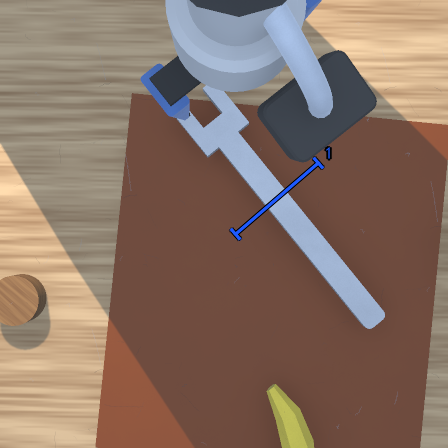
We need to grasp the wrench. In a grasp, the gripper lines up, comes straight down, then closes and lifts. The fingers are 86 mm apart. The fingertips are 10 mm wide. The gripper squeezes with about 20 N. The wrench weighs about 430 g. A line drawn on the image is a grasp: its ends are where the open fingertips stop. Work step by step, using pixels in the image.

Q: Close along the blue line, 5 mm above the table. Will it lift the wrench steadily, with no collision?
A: Open fingertips: (235, 234) and (318, 163)
Way in: clear.
The fingers overlap it by 6 mm from their tips.
Width at the pads: 18 mm
Once gripped, the pads press on it head-on.
Weight: about 430 g
Center of mass: (276, 199), 0 mm horizontally from the middle of where it's gripped
The pads can hold that.
Answer: Yes.
